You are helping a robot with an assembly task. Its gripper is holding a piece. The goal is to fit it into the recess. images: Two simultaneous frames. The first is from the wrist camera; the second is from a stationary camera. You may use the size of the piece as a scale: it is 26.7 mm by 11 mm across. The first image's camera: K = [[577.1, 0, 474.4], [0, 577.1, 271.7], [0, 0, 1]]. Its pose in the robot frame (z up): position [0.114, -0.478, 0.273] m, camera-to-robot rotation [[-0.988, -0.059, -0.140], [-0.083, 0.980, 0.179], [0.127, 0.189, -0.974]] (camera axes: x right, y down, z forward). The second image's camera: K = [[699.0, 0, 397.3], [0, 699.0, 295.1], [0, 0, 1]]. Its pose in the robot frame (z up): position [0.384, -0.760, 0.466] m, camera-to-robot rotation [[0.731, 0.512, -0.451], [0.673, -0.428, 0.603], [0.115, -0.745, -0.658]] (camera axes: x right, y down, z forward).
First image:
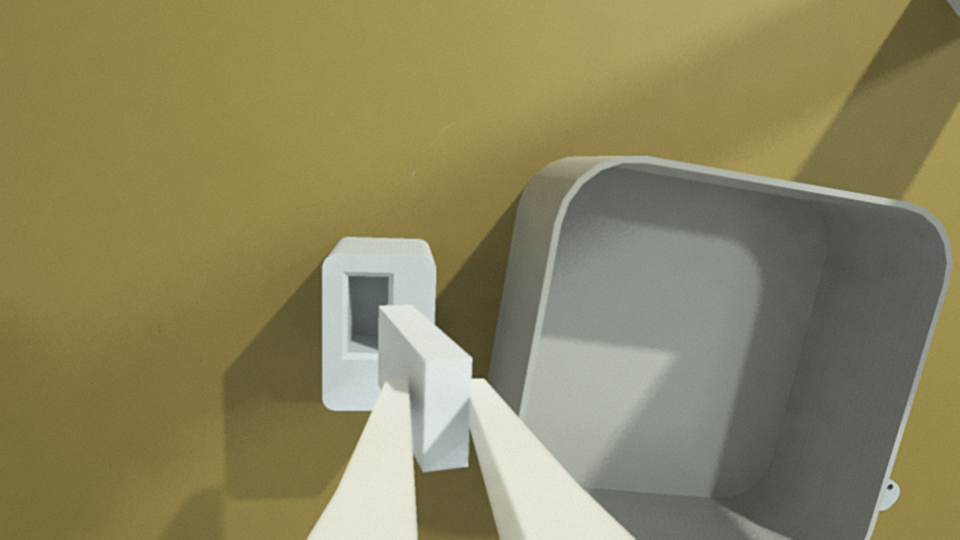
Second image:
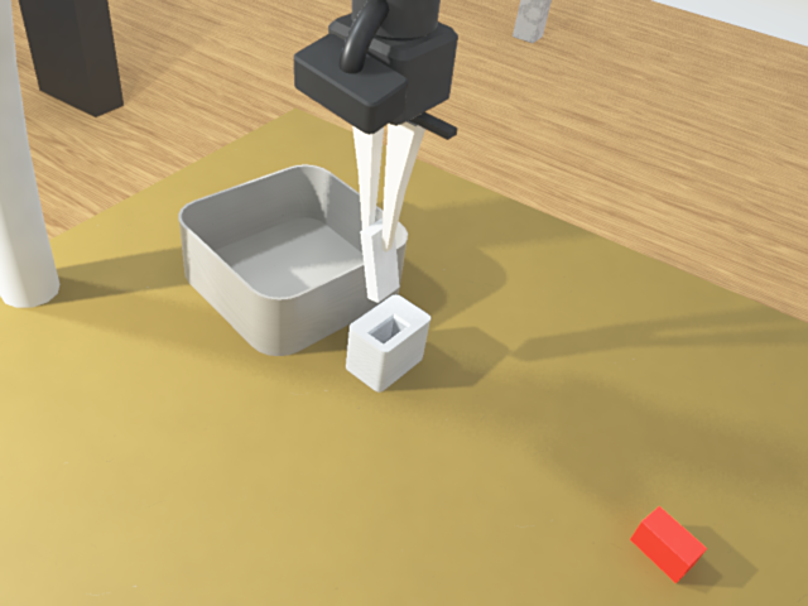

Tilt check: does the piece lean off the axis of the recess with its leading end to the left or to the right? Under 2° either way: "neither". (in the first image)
left
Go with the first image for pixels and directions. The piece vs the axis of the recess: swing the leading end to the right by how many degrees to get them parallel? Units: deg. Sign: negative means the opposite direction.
11.2
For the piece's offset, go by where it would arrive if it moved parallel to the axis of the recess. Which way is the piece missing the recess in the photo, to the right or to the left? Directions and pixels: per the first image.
It's missing it to the right.
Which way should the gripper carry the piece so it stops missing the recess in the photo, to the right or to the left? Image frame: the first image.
It should carry it to the left.
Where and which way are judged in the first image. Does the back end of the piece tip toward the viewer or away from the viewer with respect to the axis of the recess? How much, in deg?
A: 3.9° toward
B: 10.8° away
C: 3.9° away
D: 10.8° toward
A
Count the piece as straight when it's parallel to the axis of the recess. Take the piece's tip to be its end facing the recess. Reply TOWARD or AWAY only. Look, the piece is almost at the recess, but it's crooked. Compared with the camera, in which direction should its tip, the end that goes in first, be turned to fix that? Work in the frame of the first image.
TOWARD
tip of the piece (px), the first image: (394, 344)
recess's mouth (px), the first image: (367, 316)
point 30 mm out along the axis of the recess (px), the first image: (362, 339)
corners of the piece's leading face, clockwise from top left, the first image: (378, 305), (411, 305), (409, 381), (377, 384)
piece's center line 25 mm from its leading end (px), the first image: (411, 366)
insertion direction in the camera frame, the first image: [-0.13, -0.19, 0.97]
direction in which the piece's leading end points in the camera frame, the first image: [-0.32, -0.14, 0.94]
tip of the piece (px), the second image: (383, 292)
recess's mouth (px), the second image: (389, 328)
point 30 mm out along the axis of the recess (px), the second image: (393, 303)
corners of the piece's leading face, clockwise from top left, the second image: (368, 298), (389, 282), (399, 287), (378, 302)
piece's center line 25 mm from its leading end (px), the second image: (381, 267)
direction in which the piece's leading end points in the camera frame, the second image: [0.07, 0.81, 0.59]
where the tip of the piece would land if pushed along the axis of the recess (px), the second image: (379, 322)
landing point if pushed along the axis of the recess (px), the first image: (395, 317)
